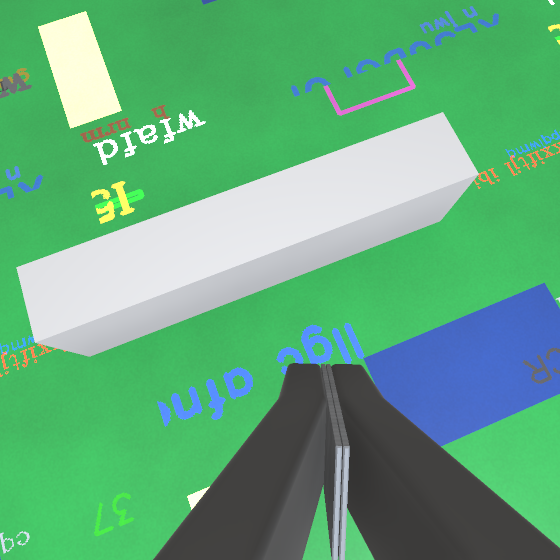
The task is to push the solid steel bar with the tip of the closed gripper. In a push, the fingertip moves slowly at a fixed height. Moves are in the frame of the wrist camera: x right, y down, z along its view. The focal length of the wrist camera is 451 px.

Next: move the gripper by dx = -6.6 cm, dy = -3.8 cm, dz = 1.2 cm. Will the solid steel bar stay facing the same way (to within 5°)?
No.

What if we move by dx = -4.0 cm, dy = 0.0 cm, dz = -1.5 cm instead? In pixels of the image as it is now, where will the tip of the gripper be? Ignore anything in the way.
(162, 422)
